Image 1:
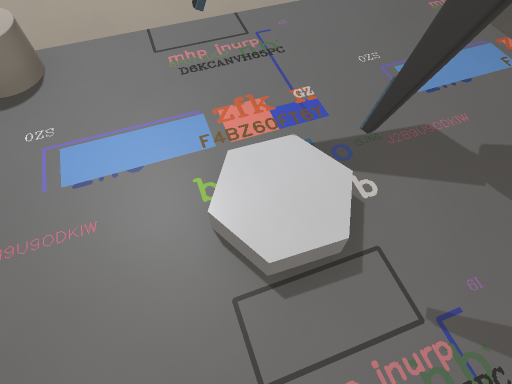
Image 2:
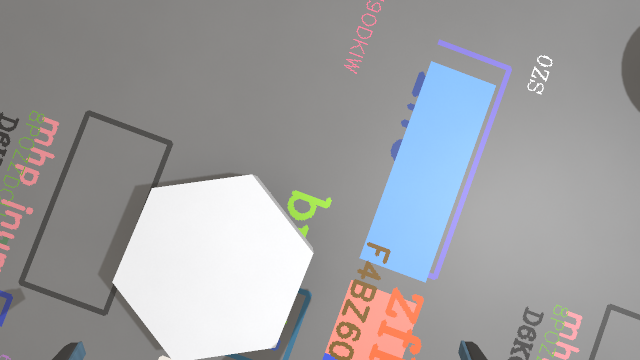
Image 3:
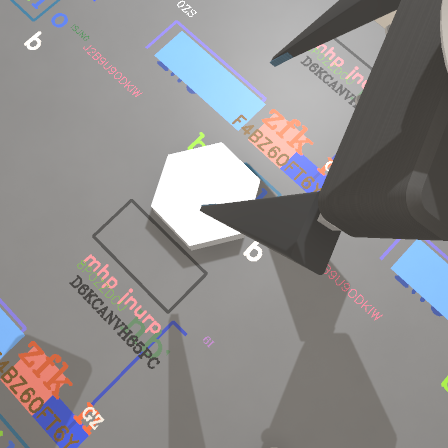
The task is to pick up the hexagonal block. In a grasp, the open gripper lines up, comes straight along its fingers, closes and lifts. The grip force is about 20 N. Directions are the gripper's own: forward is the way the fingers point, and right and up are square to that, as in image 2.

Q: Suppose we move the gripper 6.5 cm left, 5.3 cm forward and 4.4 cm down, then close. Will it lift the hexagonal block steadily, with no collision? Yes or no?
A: No
